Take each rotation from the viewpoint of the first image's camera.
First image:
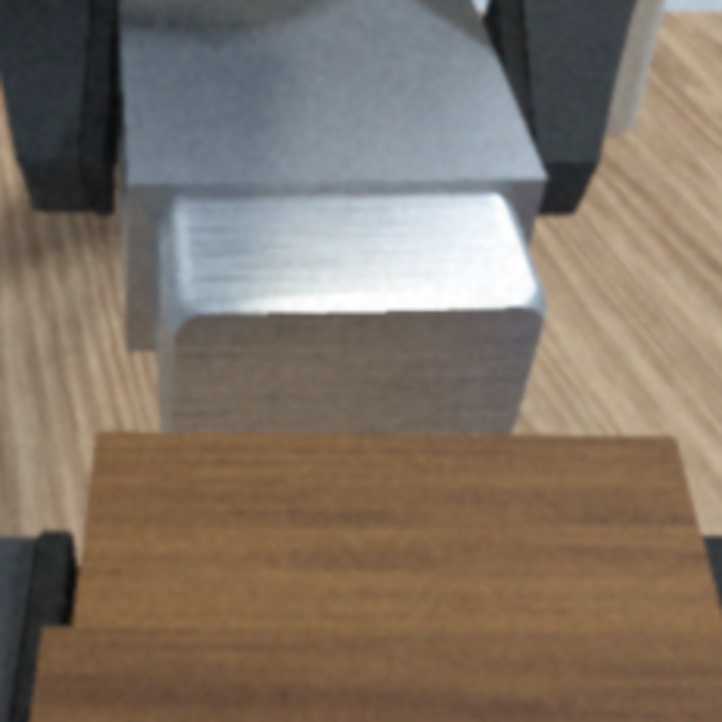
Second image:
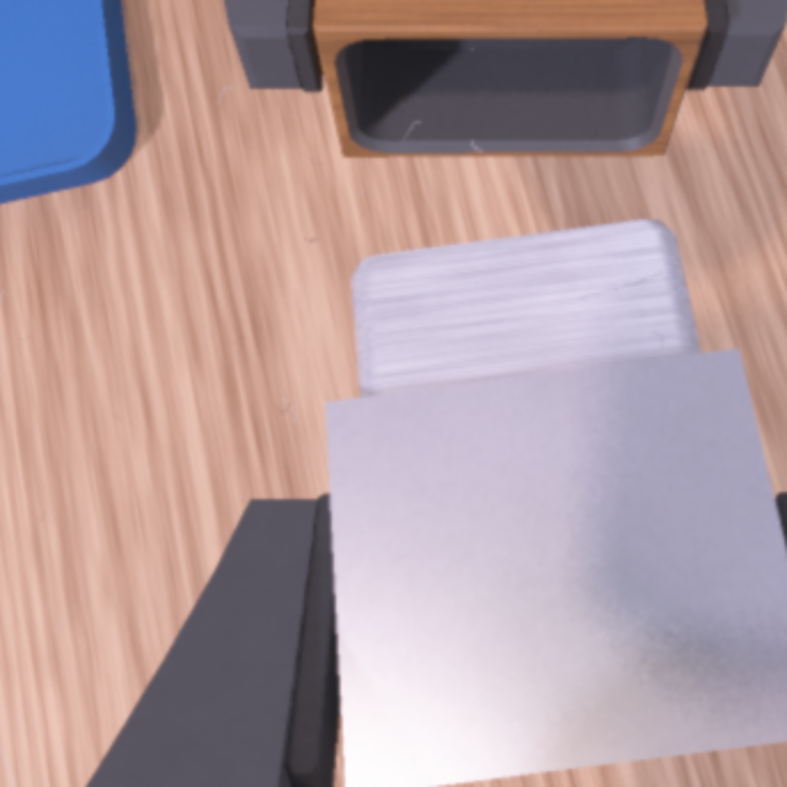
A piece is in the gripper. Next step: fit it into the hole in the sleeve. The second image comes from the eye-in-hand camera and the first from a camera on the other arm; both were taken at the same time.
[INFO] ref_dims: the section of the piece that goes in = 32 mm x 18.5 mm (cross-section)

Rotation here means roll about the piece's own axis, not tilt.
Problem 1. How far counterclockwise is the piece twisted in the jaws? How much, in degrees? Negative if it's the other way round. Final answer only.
-3.8

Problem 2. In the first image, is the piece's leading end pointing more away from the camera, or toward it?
Toward
